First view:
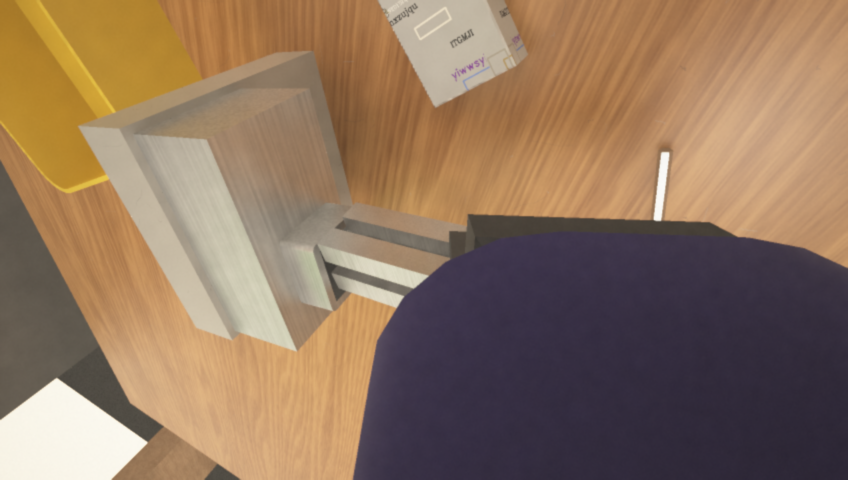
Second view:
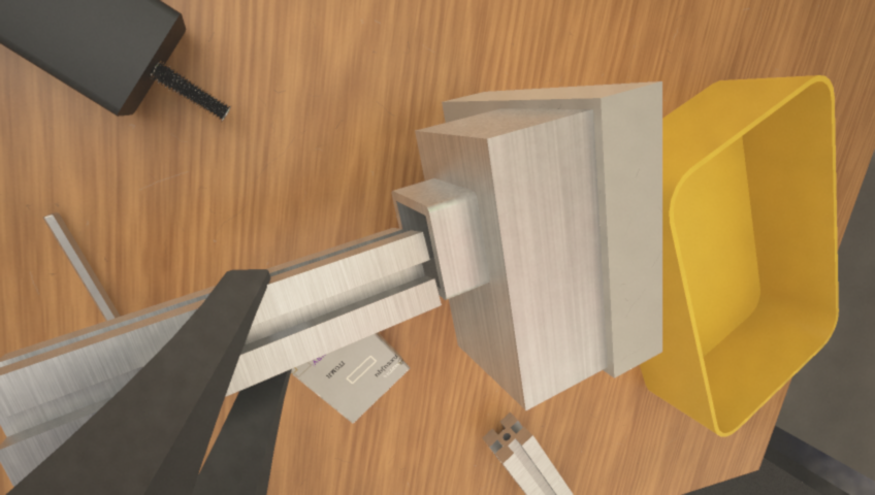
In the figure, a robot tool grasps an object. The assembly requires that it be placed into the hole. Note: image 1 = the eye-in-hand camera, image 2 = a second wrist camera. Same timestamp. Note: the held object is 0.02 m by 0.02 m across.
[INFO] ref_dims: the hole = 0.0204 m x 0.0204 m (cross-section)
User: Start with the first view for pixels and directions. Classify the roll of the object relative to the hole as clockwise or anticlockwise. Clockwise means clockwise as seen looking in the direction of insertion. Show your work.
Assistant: Across its tip, its midline runs from [328, 267] to [364, 225]
Matched to the hole, that would run from [327, 263] to [365, 229]
So it's rolled about 9° anticlockwise
Answer: anticlockwise
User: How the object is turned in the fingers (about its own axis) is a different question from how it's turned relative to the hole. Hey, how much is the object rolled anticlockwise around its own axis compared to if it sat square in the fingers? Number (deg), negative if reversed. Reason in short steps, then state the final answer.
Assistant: Across its tip, its midline runs from [328, 267] to [364, 225]
Square in the fingers, that would run from [325, 255] to [366, 236]
So it's rolled about 25° anticlockwise
Answer: 25
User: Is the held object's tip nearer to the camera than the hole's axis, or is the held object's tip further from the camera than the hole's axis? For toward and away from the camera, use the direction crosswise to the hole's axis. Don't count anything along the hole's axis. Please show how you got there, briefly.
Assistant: The first view: tip at [347, 245], hole at [346, 258]
The second view: tip at [415, 264], hole at [417, 243]
Let g be the gap along the axis, d the offset away from the first view's camera, and s the offset downward in the first view
s ≈ -4.2 mm
In the first view it looks -0.8 mm out along the axis: 0.82 g + 0.57 d + 0.01 s = -0.8
In the second view it looks 5.4 mm across the axis (down is positive): -0.89 d - 0.45 s = 5.4
Solving: g = 1.8 mm, d = -3.9 mm
Answer: nearer
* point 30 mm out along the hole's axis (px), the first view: [427, 275]
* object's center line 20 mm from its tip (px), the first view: [399, 259]
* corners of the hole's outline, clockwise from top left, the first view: [319, 251], [356, 216], [369, 264], [336, 301]
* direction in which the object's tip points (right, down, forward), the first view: [-0.86, -0.21, 0.47]
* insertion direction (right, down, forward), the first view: [-0.89, -0.15, 0.44]
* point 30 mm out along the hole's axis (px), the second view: [309, 280]
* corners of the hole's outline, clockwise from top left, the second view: [396, 200], [425, 215], [440, 289], [411, 265]
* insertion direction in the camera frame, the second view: [0.89, -0.32, 0.34]
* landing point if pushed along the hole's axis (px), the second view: [421, 262]
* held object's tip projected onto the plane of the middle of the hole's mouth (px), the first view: [342, 244]
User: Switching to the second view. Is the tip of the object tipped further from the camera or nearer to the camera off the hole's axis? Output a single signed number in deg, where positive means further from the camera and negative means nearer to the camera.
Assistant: 4
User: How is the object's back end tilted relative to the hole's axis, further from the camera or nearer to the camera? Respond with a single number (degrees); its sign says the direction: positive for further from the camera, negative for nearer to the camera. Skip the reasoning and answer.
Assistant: -4
